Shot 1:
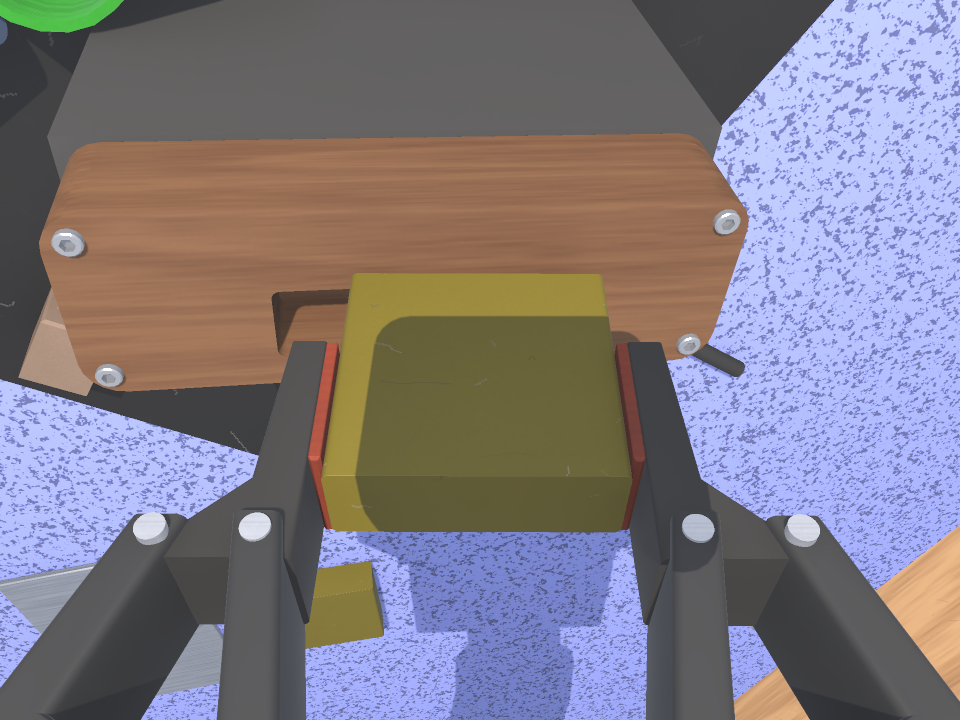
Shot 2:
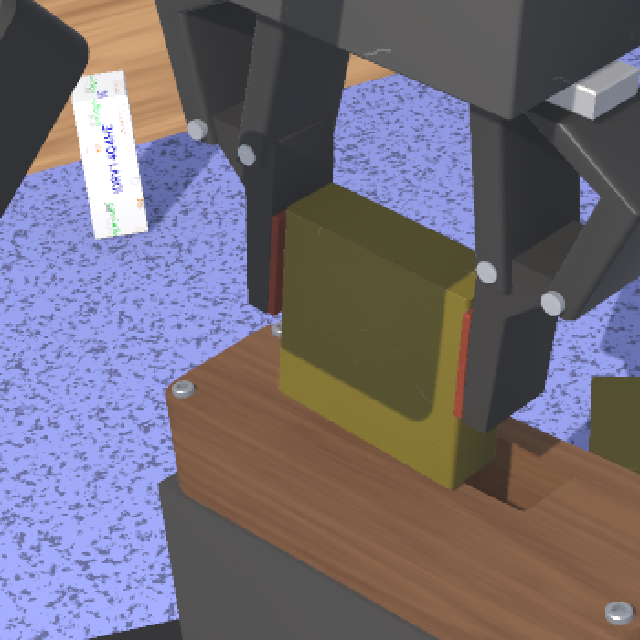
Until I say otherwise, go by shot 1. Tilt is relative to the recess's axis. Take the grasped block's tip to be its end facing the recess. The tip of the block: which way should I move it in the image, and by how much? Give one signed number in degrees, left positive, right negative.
8.9°
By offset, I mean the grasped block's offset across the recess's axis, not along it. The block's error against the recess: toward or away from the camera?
Toward
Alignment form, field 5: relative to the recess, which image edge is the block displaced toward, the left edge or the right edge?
Right edge
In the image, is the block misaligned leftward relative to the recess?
No
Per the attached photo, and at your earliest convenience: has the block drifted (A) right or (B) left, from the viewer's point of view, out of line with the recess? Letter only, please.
A
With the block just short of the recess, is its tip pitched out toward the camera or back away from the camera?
Out toward the camera
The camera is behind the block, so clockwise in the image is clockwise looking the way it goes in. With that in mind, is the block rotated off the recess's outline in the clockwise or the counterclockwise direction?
It's rotated off in the counterclockwise direction.
